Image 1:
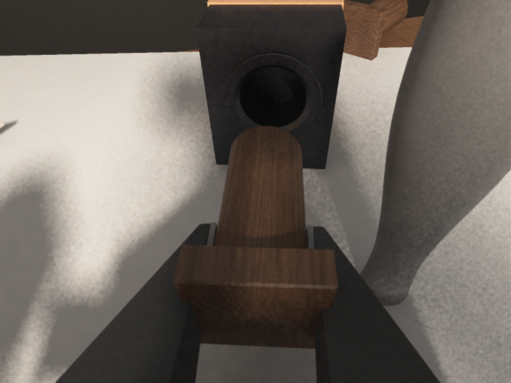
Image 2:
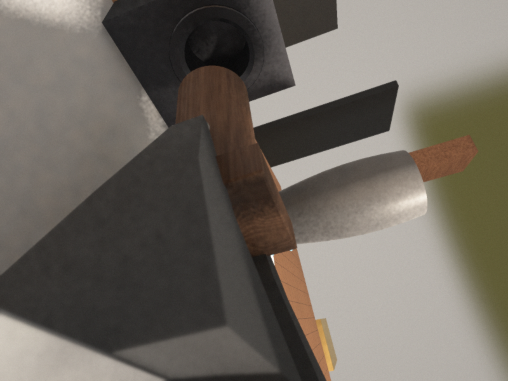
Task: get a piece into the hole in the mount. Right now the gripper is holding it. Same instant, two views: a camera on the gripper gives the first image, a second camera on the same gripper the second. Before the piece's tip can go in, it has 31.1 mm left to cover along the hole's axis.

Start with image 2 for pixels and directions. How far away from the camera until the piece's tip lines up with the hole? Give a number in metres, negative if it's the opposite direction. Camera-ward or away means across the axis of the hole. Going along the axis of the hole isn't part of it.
-0.001
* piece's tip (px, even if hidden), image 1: (266, 153)
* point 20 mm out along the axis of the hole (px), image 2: (218, 79)
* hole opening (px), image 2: (217, 57)
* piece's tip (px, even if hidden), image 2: (213, 96)
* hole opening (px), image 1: (272, 102)
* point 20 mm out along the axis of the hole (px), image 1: (268, 130)
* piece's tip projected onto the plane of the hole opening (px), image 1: (272, 106)
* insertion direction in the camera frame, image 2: [-0.09, -0.71, 0.69]
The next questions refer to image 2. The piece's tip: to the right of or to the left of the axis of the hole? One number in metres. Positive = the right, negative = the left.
-0.002
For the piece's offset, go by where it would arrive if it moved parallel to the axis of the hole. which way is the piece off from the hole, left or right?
left
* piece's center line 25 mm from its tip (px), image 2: (215, 139)
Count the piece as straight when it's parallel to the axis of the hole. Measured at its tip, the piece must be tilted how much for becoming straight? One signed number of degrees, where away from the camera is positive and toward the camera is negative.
+3°
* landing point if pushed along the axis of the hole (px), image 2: (212, 59)
